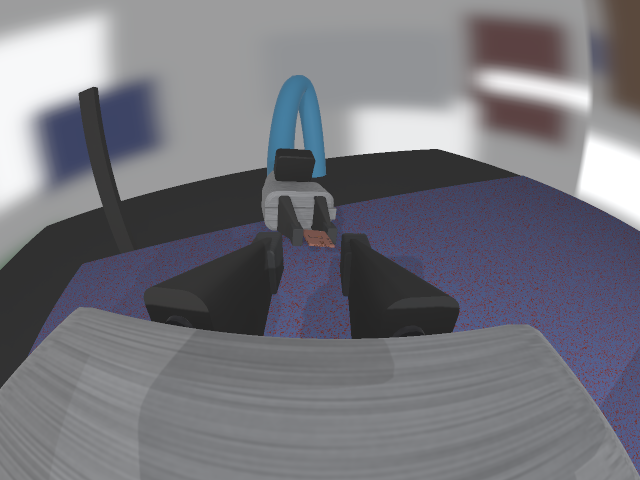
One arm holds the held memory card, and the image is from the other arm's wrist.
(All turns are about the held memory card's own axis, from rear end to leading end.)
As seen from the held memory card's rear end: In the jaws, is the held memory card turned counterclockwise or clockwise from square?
counterclockwise
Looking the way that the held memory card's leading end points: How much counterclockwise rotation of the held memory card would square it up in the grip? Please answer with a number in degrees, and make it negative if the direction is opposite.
-7
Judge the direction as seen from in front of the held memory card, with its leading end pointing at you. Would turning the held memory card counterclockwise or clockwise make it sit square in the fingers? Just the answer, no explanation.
counterclockwise
